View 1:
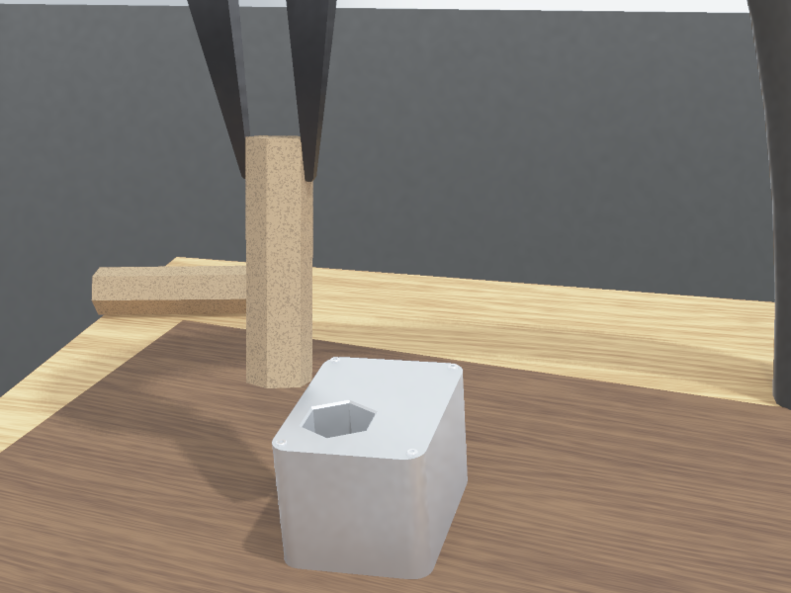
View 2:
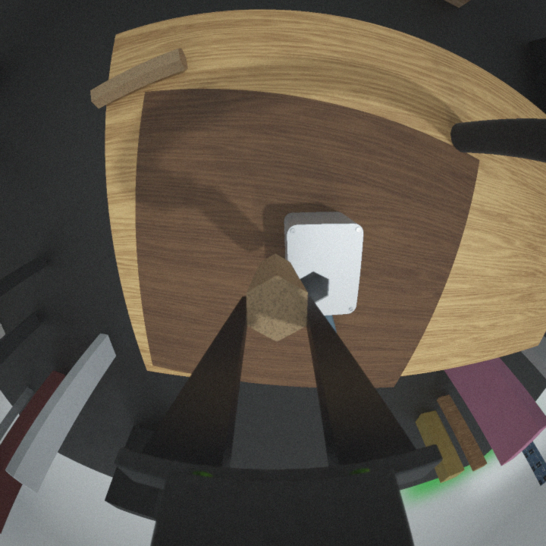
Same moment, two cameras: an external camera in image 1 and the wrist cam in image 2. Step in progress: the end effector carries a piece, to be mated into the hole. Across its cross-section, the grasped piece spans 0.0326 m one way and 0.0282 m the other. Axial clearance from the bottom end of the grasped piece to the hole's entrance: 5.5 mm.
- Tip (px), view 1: (279, 381)
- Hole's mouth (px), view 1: (338, 418)
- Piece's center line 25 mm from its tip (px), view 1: (279, 331)
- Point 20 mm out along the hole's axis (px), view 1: (335, 380)
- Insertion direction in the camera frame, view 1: [0.06, 0.92, 0.39]
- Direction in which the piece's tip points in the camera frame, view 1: [-0.01, 0.99, 0.16]
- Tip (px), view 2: (275, 270)
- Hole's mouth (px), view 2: (312, 288)
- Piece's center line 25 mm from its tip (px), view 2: (275, 275)
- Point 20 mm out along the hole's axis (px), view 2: (316, 298)
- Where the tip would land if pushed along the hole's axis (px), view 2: (275, 268)
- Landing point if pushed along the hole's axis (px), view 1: (280, 391)
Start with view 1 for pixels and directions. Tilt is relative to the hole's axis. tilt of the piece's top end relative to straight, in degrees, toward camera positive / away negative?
-13.6°
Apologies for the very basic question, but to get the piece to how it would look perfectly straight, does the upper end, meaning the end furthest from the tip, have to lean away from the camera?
No
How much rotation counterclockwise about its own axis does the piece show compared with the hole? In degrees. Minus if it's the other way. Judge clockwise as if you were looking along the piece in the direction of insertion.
-2.7
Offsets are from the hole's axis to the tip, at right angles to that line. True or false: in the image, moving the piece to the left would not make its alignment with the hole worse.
False
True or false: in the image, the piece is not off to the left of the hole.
False
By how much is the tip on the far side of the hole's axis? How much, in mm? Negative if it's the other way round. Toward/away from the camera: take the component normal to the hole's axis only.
34
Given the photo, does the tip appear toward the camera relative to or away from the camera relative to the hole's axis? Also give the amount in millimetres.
34 mm away
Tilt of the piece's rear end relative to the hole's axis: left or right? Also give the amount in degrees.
5.4° right
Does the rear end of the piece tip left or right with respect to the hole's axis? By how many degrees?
5.4° right
